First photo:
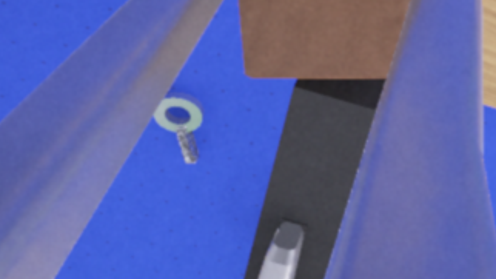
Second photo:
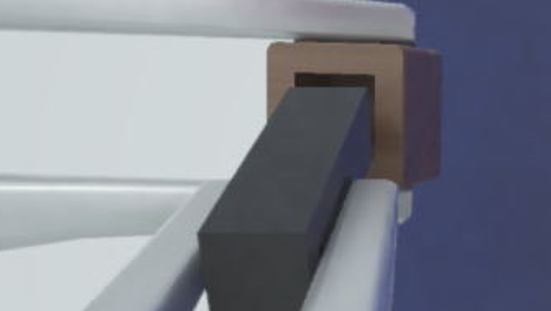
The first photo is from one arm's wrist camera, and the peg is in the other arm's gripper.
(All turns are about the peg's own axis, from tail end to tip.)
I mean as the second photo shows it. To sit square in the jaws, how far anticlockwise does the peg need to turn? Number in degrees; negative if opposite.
0.0
